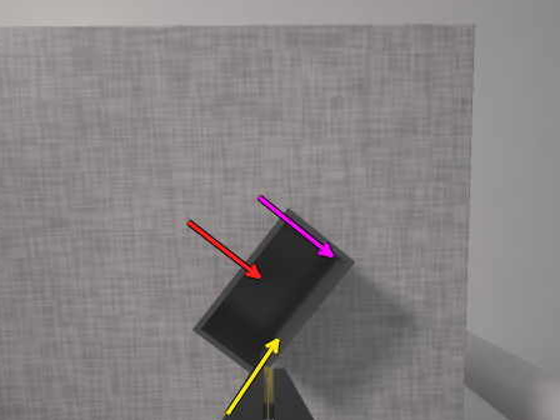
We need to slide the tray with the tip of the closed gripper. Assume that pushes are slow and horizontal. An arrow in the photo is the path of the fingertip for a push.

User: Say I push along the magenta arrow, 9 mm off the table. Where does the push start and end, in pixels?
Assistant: From [260, 198] to [330, 255]

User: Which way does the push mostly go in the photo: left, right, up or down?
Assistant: right

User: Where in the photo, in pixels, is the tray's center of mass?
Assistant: [273, 287]

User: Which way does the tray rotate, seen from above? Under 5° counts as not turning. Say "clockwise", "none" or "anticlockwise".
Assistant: clockwise
